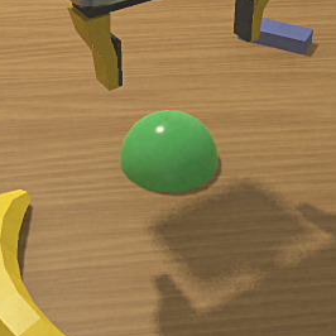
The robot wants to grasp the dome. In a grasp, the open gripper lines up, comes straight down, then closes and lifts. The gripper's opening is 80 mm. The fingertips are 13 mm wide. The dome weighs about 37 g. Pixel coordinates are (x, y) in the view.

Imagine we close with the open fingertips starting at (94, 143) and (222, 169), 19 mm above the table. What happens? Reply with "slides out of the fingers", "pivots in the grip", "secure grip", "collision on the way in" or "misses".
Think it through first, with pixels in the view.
Way in: clear.
The fingers overlap it by 9 mm from their tips.
They meet a corner or a slope.
That's too steep for friction to hold.
Answer: slides out of the fingers
